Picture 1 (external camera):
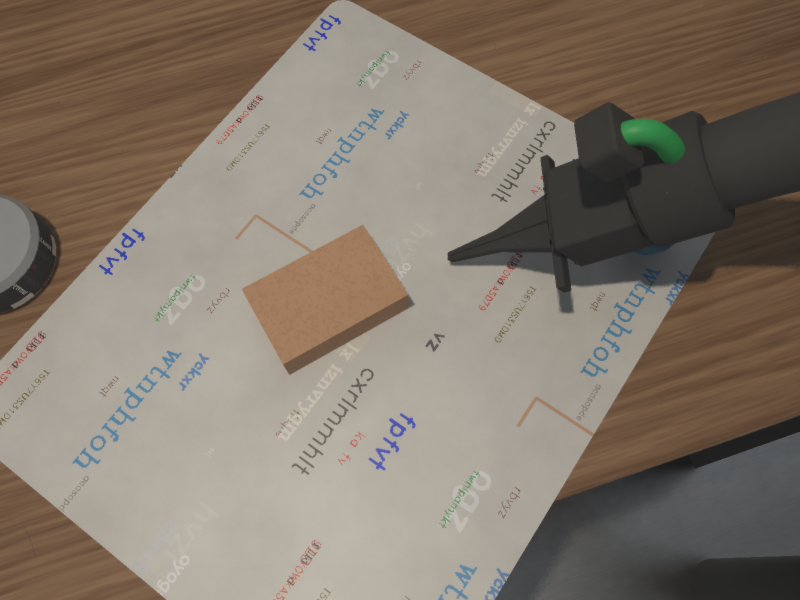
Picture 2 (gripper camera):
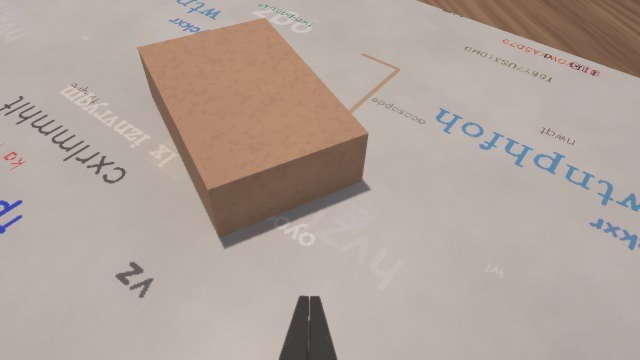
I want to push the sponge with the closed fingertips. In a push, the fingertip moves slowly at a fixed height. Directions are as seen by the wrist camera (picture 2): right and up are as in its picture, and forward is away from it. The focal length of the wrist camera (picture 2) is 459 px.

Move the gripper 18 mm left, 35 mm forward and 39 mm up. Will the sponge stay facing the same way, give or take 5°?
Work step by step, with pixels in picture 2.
The push goes from [309, 302] to [265, 178].
In picture 2, it goes mostly up.
The center of mass is at [245, 111]. Projected to the push's height, it's at [245, 118].
The push's line passes through the center of mass.
Pushing up, through the center of mass, slides it with almost no turn.
Answer: Yes.

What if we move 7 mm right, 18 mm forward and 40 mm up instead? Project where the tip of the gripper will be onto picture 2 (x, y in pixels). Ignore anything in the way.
[329, 176]
